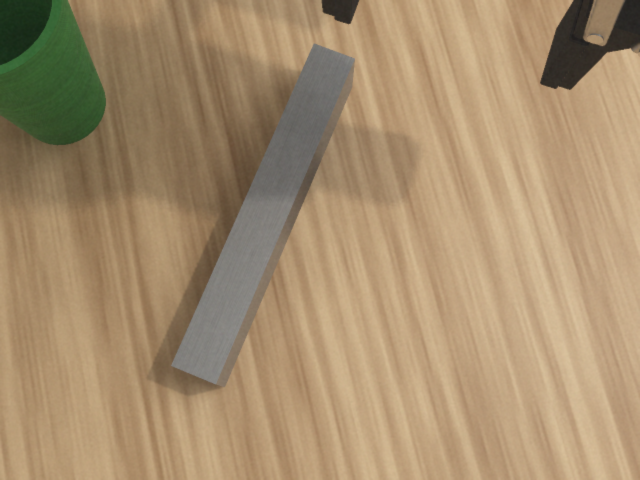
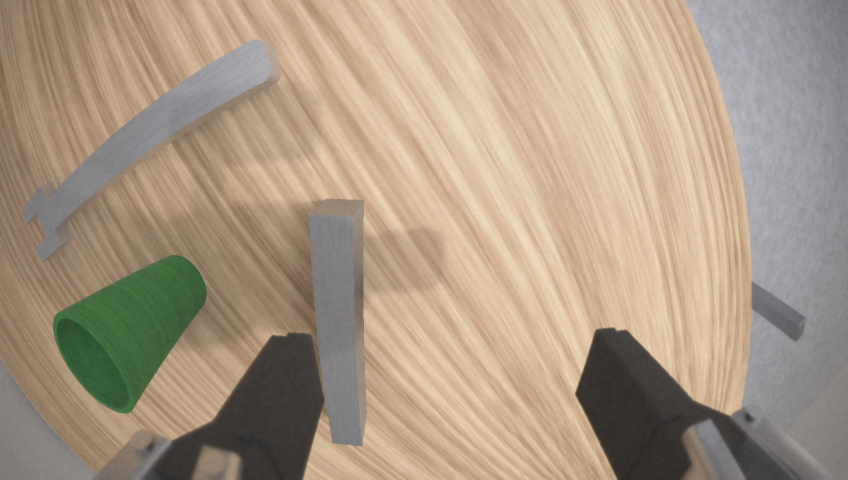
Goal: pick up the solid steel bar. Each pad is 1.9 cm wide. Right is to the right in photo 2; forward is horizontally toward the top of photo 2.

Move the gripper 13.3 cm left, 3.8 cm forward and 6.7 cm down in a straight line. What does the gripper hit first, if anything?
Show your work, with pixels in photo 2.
Path of the gripper's tip: (457, 373) to (153, 185)
Height above the table: 11.2 cm to 4.5 cm
Nothing is in the way.
Answer: Nothing
